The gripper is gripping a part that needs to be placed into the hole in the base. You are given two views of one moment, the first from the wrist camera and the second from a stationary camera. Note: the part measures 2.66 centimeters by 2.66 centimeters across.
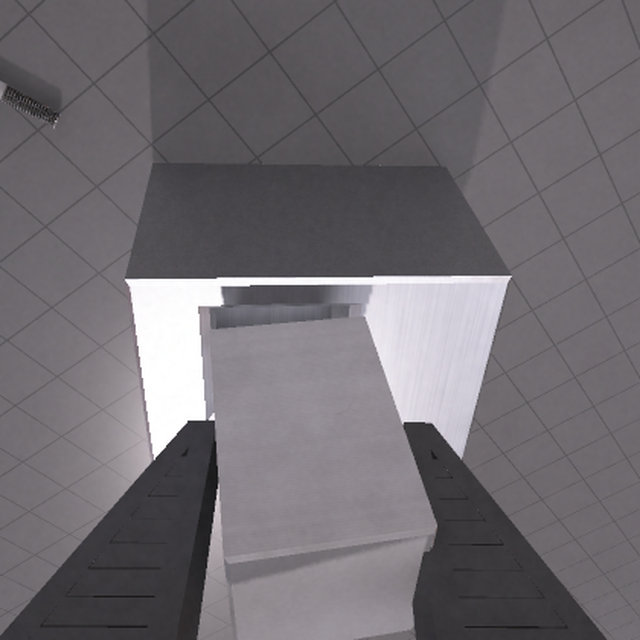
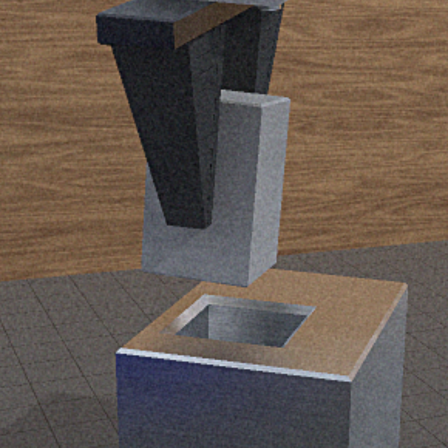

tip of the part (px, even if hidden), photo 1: [288, 376]
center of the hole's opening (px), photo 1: [279, 366]
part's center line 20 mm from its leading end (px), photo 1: [304, 463]
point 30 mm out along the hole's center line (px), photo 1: [289, 482]
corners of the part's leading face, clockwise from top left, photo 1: [212, 329], [360, 316], [352, 415], [222, 430]
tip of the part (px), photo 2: [211, 268]
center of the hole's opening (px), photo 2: [241, 319]
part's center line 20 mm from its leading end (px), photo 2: [216, 189]
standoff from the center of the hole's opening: 12 mm
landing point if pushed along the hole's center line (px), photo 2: [211, 314]
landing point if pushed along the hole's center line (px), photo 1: [284, 334]

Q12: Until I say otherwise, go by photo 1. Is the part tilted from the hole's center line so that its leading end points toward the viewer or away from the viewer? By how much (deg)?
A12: toward, 3°

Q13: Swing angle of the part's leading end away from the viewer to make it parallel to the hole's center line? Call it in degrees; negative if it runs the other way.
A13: 3

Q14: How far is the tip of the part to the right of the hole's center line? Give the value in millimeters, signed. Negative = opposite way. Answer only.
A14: 1

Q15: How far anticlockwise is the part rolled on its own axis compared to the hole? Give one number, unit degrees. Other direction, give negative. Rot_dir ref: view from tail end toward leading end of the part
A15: 2

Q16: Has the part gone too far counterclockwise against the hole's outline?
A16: Yes

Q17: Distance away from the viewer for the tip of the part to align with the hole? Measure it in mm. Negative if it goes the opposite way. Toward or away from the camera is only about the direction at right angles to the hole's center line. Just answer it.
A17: 8

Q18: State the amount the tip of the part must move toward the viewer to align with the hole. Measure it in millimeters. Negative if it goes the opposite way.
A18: -8

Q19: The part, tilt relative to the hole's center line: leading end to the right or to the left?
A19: left

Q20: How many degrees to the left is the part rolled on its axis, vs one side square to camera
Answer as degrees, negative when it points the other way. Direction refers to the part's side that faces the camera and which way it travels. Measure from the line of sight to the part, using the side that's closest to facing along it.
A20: -7
